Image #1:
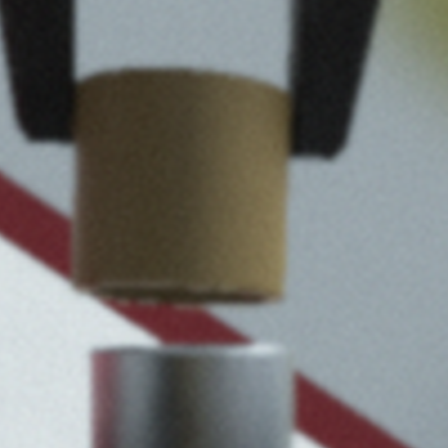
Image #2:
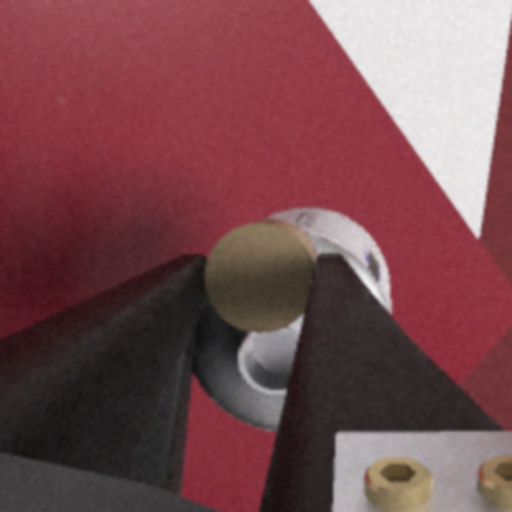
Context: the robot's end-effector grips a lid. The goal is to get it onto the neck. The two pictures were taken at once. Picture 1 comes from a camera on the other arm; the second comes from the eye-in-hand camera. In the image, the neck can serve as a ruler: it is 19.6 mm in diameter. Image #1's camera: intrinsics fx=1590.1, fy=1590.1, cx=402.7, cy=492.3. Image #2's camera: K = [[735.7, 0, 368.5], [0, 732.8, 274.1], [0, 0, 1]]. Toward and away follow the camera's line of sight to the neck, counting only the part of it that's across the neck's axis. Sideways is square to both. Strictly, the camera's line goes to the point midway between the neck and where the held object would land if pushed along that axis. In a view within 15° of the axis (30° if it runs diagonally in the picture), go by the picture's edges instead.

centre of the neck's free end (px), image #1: (191, 346)
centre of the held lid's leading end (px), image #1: (178, 296)
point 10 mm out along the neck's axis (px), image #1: (190, 242)
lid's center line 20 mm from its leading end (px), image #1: (183, 117)
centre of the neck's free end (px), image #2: (275, 361)
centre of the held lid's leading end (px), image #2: (271, 267)
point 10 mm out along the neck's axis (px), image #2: (269, 373)
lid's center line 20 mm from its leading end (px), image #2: (261, 277)
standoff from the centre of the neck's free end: 5.2 mm
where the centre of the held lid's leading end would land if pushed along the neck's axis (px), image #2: (274, 263)
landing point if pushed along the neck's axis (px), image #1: (179, 342)
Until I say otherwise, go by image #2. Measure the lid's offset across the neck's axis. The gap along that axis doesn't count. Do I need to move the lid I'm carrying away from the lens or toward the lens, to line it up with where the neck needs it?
I need to move it away from the lens.
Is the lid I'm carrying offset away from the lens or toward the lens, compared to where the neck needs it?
It's offset toward the lens.
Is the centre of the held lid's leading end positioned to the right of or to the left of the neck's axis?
left
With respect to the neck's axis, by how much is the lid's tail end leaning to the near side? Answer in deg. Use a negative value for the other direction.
5
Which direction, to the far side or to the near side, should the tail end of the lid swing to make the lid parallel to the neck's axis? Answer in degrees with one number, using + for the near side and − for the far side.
-5
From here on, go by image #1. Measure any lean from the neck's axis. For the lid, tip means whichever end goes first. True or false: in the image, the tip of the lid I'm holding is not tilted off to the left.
False
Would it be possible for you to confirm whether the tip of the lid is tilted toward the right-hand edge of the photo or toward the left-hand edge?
It is tilted toward the left-hand edge.
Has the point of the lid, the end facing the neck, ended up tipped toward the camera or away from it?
Toward the camera
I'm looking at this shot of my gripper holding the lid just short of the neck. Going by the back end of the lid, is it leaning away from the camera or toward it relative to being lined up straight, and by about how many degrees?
Away from the camera, 5°
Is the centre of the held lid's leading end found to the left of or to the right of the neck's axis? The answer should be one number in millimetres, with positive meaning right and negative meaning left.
-1.3
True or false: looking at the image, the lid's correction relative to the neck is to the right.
True
